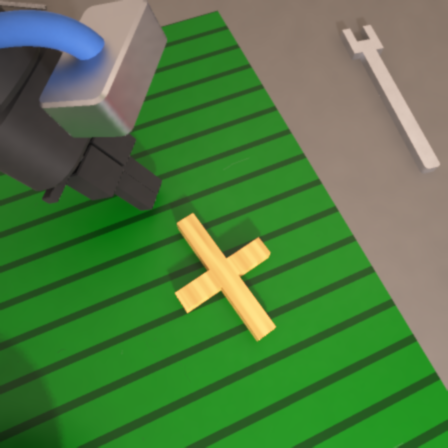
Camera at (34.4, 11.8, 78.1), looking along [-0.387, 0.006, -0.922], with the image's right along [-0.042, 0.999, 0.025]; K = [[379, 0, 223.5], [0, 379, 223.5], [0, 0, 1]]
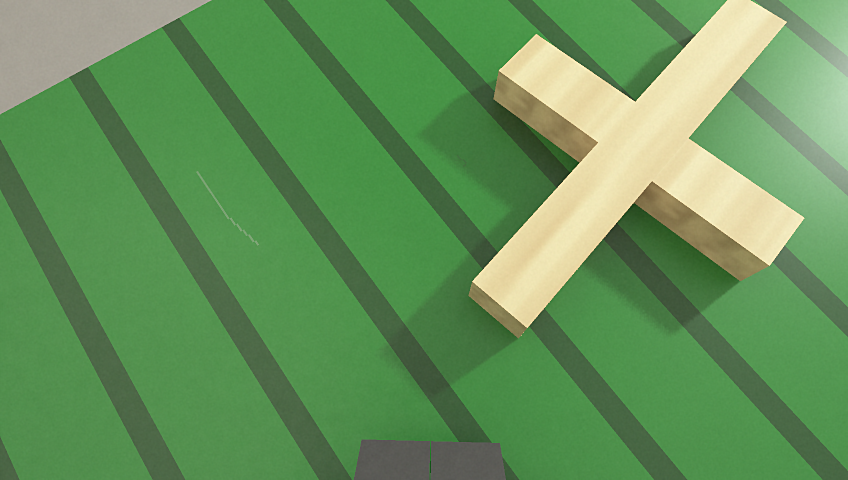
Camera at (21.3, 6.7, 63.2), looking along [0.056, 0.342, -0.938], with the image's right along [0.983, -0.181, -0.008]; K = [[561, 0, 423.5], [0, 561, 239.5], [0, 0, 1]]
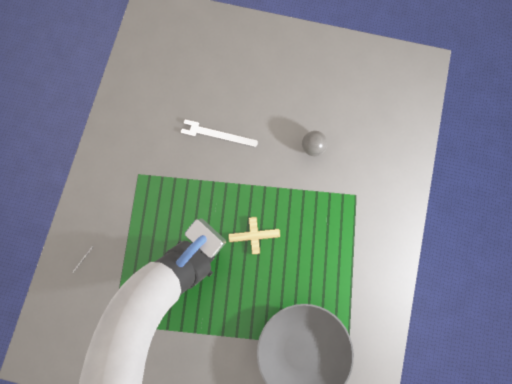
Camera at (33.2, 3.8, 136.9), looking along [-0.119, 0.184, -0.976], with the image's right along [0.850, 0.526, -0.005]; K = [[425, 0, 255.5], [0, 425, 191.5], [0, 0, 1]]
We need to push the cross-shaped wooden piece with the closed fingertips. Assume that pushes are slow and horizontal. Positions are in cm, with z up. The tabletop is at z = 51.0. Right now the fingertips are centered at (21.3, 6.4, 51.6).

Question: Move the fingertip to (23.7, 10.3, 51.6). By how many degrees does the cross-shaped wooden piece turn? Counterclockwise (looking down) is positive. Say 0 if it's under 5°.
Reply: -10

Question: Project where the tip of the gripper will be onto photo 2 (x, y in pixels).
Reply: (506, 249)

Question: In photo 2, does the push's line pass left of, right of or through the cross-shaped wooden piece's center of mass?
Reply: Left of it
